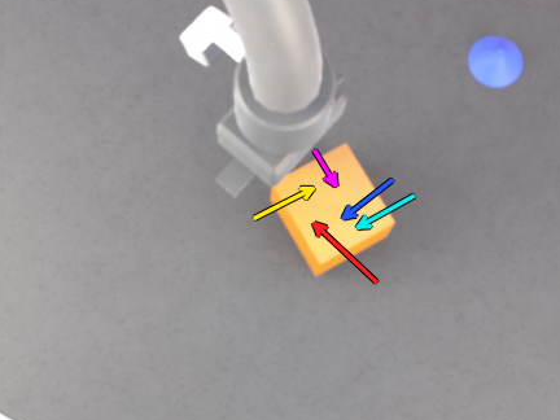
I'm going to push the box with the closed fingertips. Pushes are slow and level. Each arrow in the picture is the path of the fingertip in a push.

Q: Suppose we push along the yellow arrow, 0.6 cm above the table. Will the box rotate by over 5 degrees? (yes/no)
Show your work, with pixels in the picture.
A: The push goes from (254, 217) to (312, 188).
In the picture, it goes mostly right.
The center of mass is at (330, 210). Projected to the push's height, it's at (328, 216).
The push's line passes above the center of mass.
Pushing right, above the center of mass, turns it clockwise.
Answer: yes
